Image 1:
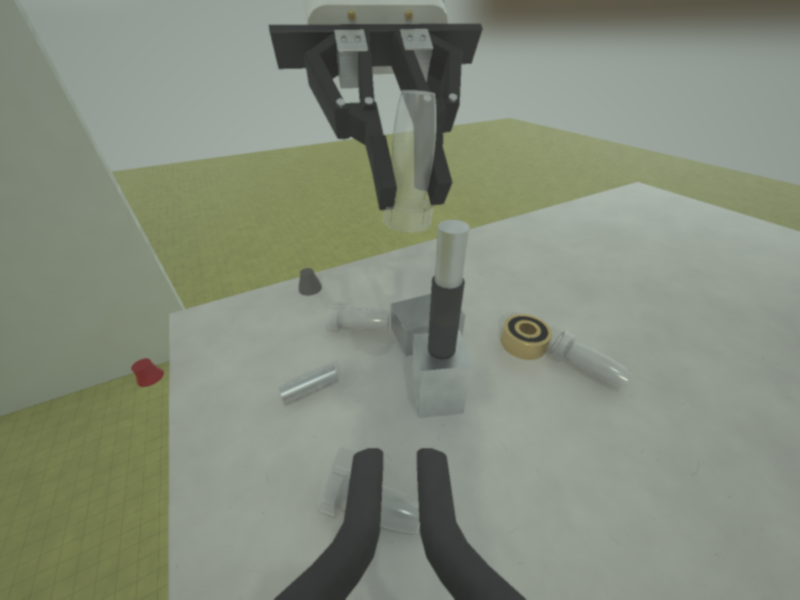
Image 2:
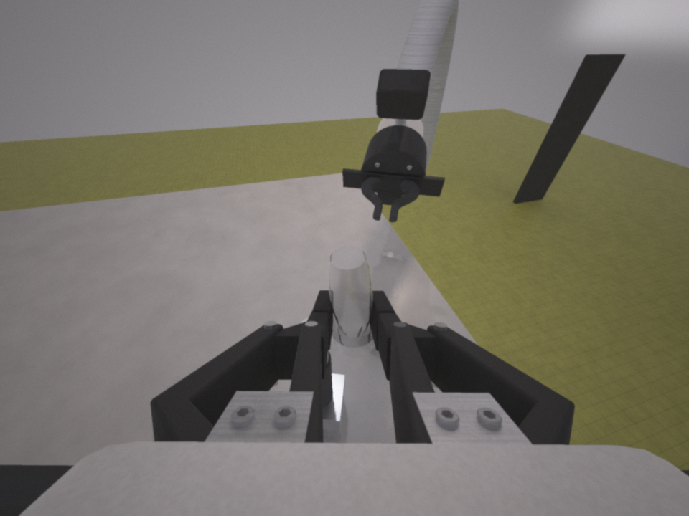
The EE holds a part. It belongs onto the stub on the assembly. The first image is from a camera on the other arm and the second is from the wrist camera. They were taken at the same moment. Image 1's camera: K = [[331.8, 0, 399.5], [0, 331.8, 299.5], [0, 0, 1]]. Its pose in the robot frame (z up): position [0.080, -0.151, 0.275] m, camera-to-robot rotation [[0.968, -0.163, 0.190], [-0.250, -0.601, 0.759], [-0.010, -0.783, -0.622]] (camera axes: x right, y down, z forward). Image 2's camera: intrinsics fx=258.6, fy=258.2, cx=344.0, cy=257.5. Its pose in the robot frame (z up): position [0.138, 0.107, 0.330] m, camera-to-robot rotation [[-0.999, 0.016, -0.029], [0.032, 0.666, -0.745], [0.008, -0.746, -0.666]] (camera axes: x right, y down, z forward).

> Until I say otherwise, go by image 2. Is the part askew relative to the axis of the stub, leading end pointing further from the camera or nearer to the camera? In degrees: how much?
0°
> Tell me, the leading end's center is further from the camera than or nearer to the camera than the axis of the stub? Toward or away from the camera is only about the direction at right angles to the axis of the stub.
nearer
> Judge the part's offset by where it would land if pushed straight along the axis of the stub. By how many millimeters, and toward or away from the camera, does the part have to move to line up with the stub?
8.1 mm away from the camera.
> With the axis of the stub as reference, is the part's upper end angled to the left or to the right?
left
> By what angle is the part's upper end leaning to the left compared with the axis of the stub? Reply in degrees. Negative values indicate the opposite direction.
5
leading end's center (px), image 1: (406, 222)
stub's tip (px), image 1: (453, 226)
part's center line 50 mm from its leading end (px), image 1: (415, 126)
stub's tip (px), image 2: (312, 329)
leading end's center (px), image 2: (354, 335)
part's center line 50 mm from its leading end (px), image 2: (349, 279)
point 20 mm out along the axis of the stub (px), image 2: (309, 309)
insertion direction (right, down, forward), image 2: [-0.01, 0.75, 0.67]
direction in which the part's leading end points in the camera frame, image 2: [0.08, 0.74, 0.67]
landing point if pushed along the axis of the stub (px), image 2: (354, 338)
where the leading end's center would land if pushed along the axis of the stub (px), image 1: (406, 226)
